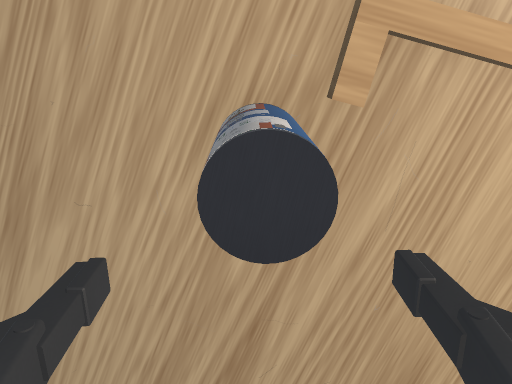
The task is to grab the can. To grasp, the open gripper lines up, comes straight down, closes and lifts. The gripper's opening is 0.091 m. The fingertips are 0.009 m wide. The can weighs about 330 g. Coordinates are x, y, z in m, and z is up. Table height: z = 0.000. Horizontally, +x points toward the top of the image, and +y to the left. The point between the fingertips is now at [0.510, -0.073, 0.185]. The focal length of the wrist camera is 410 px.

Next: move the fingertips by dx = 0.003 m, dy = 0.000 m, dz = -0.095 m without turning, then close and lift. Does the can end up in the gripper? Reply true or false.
true
